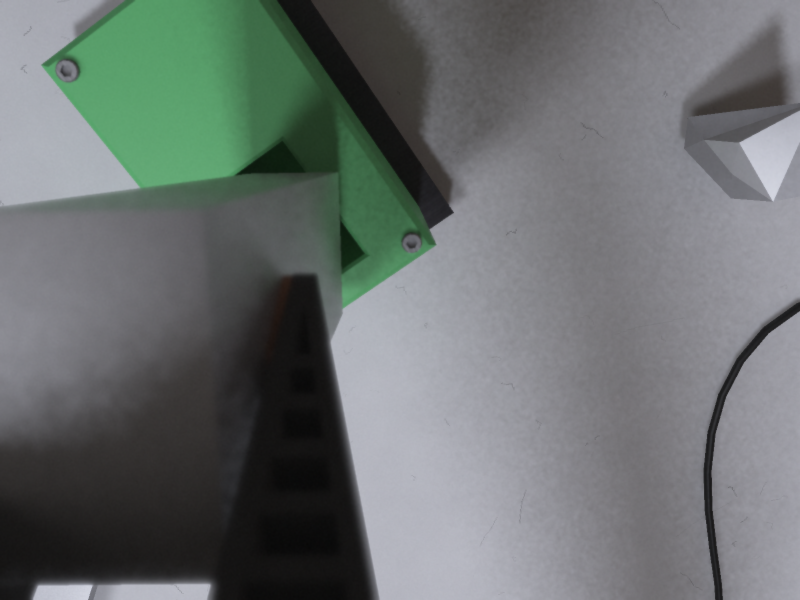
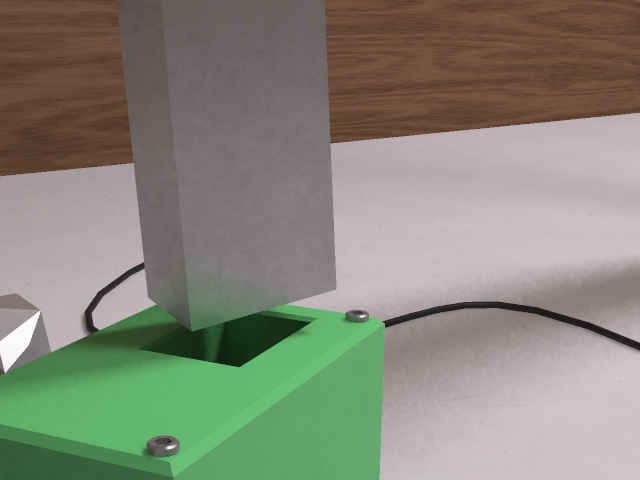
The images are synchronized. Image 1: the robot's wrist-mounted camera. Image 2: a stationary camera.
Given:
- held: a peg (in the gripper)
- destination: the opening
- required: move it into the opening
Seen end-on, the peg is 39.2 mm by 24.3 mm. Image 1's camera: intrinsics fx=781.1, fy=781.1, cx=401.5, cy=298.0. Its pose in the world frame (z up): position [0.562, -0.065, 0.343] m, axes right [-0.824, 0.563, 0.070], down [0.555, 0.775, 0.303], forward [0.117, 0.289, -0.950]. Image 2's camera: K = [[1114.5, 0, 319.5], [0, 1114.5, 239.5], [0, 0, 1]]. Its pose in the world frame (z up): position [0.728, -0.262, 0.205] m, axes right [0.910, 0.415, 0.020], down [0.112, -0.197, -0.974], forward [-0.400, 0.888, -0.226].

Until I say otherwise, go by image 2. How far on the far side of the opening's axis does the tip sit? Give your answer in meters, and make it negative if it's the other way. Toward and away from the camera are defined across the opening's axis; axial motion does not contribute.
0.0039
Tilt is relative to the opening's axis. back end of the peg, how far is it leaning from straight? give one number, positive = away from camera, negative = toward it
-7°
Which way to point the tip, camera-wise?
Toward the camera.
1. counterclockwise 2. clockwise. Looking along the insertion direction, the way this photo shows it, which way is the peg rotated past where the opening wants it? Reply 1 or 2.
2
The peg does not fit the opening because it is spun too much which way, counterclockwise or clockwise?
clockwise
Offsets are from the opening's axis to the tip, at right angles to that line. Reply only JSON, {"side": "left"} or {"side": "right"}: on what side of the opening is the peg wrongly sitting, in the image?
{"side": "right"}
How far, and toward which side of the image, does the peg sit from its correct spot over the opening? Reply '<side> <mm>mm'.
right 2.5mm
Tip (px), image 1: (296, 244)
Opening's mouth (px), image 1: (289, 223)
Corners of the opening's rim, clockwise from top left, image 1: (210, 192), (282, 140), (365, 254), (296, 301)
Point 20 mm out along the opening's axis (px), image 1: (284, 240)
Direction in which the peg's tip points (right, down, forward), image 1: [0.01, -0.18, 0.98]
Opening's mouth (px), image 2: (231, 332)
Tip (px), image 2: (242, 293)
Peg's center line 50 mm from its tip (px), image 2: (227, 92)
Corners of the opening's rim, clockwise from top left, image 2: (142, 348), (227, 305), (312, 318), (237, 365)
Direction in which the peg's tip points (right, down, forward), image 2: [0.04, 0.93, 0.35]
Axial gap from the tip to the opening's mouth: 0.0088 m
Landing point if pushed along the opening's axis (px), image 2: (242, 327)
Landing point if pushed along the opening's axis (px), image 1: (298, 237)
